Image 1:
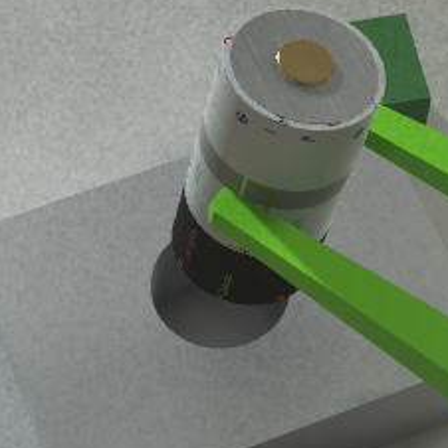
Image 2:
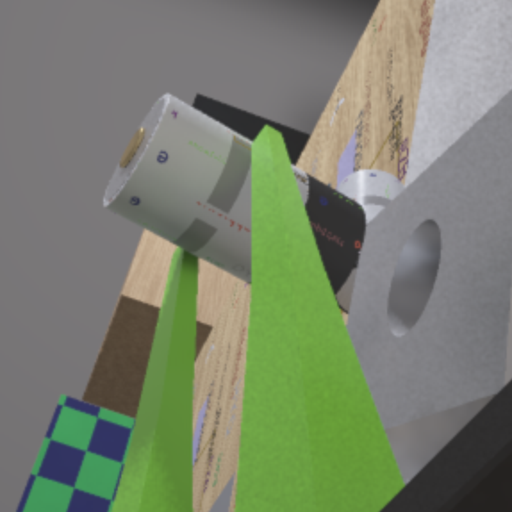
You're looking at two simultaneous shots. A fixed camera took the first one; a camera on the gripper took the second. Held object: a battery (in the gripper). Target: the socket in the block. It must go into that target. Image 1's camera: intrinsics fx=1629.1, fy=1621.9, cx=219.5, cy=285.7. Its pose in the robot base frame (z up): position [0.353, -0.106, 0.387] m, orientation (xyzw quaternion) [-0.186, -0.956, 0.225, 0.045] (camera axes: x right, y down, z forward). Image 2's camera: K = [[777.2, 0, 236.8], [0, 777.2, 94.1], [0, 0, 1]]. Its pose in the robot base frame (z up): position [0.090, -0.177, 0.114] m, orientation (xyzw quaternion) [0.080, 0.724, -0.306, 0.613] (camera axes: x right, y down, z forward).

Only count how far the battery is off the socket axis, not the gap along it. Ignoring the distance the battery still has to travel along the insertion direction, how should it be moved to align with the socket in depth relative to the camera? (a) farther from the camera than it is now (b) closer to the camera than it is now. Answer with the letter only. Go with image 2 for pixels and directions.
a
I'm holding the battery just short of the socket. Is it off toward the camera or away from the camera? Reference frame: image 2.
It's off toward the camera.
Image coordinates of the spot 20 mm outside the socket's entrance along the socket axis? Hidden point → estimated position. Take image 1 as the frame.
(220, 246)
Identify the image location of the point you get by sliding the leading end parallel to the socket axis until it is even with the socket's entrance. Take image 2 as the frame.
(416, 287)
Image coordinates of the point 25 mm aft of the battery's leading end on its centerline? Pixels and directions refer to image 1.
(266, 177)
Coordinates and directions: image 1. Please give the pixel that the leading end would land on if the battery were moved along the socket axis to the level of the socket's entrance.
(241, 295)
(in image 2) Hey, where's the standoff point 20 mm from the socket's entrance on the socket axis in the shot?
(346, 252)
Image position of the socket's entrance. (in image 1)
(220, 284)
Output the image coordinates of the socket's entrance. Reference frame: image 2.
(413, 276)
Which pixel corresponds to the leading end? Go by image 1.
(243, 245)
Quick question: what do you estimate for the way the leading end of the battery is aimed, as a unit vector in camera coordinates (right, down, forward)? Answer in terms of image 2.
[0.84, 0.50, 0.21]
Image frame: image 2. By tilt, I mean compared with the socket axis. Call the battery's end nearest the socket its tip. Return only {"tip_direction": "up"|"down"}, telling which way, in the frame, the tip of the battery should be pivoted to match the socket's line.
{"tip_direction": "up"}
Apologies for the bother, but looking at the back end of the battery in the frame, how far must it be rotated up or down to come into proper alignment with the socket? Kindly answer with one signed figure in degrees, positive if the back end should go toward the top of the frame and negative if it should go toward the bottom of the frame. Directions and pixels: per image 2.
-9°
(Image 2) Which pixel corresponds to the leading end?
(330, 256)
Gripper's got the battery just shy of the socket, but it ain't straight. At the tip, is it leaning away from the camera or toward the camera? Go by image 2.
Away
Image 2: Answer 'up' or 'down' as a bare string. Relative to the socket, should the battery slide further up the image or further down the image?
up
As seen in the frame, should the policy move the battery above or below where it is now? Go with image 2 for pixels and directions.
Above
